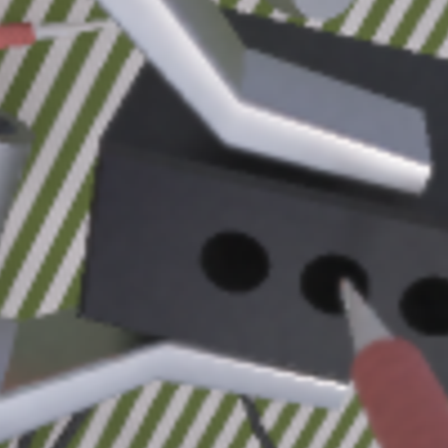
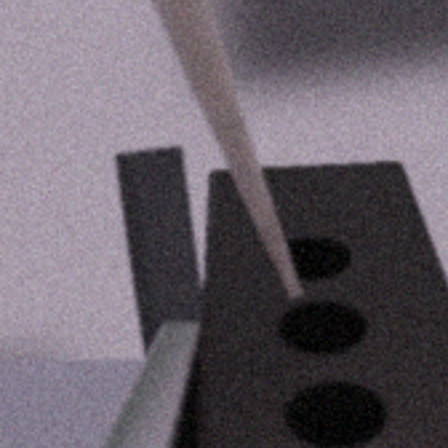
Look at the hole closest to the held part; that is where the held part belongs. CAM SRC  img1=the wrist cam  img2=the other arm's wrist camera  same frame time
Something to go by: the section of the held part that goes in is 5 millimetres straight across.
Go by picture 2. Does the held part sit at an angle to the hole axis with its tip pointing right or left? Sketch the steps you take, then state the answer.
Tip at (296, 295)
20 mm back along its center line: (218, 100)
If it were straight, that would be at (291, 97)
The difference has a component of 74.9 px left
At about 11.57 px/mm, that's 74.9 / 11.57 = 6.5 mm
Its back end leans asin(6.5 / 20) = 19° that way, so its tip points right
Final answer: right
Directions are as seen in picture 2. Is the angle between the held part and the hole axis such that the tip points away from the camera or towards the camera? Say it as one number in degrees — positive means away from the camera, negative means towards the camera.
-9
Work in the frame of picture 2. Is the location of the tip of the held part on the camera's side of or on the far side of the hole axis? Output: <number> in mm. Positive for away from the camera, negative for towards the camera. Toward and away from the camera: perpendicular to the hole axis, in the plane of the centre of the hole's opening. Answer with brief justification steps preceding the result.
Picture 2: tip at (296, 295), hole at (322, 326)
Picture 1: tip at (344, 284), hole at (334, 285)
Let g be the gap along the axis, d the offset away from picture 2's camera, and s the offset to the right in picture 2
s ≈ -2.4 mm
In picture 2 it looks 3.0 mm out along the axis: 0.8 g + 0.6 d + 0.01 s = 3.0
In picture 1 it looks 1.1 mm across the axis (right is positive): 1.0 d - 0.08 s = 1.1
Solving: g = 3.1 mm, d = 0.9 mm
Final answer: 0.9
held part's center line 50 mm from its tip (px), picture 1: (418, 430)
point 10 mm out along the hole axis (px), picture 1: (325, 329)
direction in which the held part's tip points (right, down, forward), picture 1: [-0.27, -0.14, 0.95]
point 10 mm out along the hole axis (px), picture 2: (321, 237)
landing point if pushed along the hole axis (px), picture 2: (297, 321)
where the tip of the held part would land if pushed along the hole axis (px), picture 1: (346, 270)
